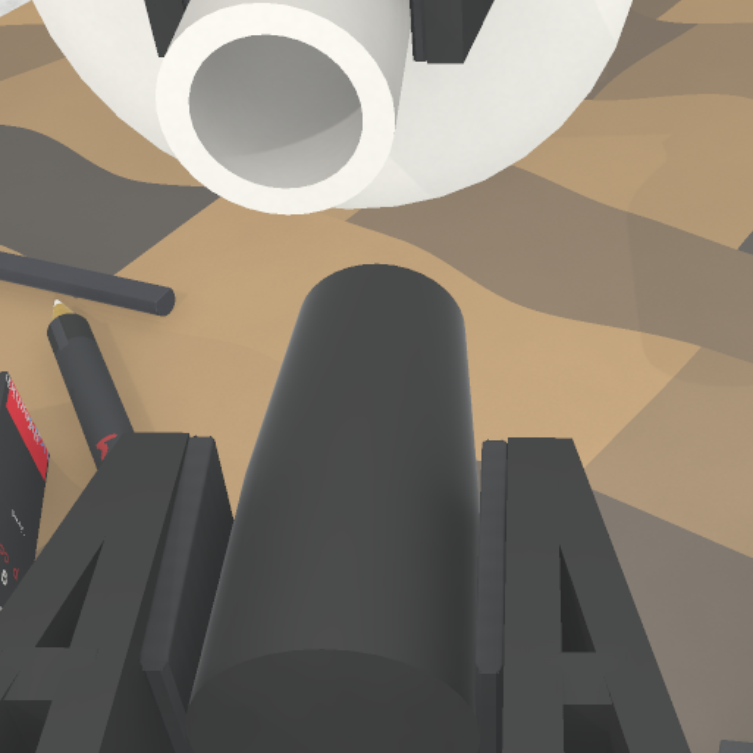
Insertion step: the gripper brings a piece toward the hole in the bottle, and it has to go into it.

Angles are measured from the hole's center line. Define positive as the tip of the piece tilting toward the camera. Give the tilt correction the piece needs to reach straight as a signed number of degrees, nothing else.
-3
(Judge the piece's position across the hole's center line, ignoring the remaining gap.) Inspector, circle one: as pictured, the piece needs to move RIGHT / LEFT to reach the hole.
Left
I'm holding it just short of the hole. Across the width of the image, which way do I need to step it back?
To the left.
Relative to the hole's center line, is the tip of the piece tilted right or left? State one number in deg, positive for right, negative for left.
-1
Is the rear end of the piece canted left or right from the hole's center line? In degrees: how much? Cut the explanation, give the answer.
right, 1 degree
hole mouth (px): (276, 114)
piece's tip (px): (382, 329)
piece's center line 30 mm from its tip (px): (339, 693)
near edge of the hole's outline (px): (290, 37)
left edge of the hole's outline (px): (189, 93)
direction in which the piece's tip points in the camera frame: [-0.02, -0.68, 0.74]
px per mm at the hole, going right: 11.9
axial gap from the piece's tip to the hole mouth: 29.2 mm
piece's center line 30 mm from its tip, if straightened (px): (335, 674)
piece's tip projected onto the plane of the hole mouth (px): (410, 123)
